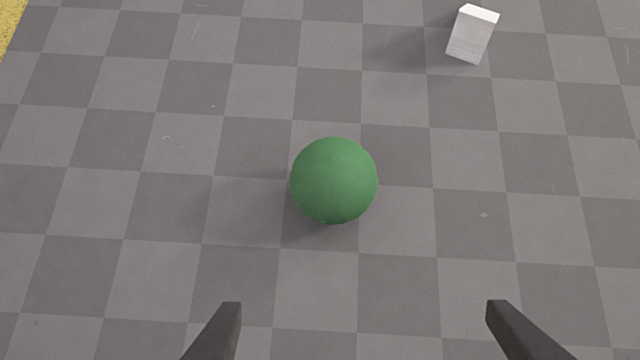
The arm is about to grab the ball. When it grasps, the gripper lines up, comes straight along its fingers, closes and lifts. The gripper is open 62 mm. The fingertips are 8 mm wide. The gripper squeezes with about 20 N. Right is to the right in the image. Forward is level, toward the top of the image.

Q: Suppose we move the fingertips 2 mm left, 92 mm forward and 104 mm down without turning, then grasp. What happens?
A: It's held firmly, and lifts cleanly.

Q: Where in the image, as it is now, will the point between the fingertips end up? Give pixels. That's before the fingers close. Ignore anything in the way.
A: [334, 185]

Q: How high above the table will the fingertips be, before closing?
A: 25 mm
